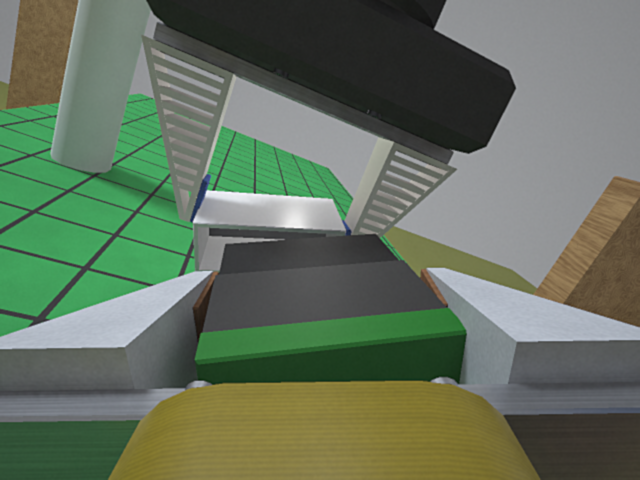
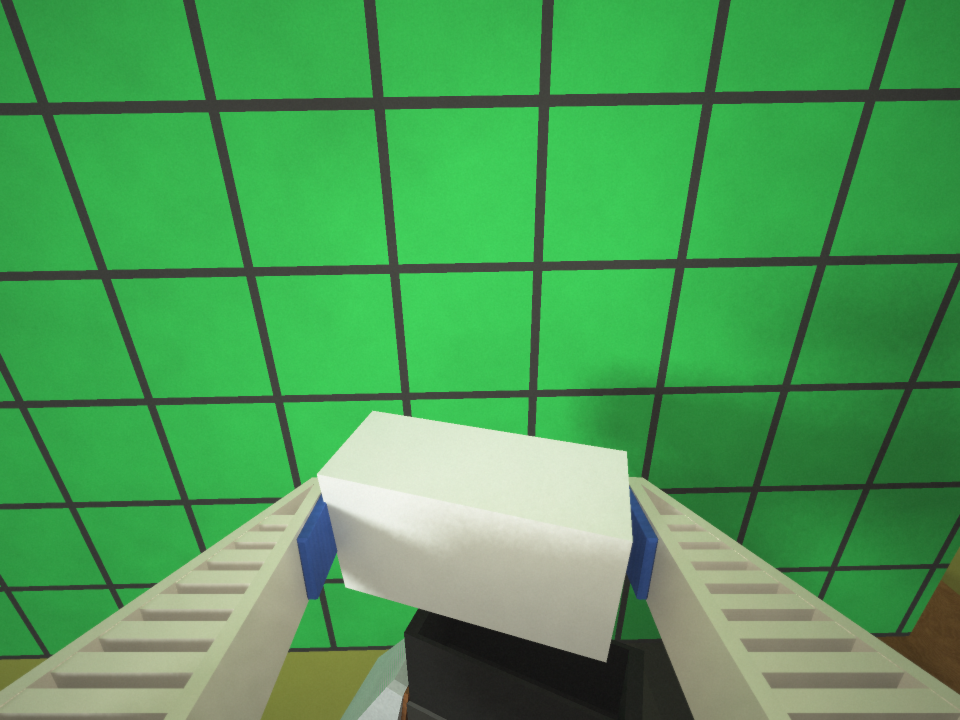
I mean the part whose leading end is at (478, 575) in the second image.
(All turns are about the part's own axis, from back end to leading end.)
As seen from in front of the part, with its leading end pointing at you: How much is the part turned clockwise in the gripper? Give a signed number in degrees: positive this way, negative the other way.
-16

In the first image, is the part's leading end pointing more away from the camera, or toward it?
Toward

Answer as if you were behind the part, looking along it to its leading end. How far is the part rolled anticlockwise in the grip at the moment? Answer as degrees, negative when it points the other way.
-16
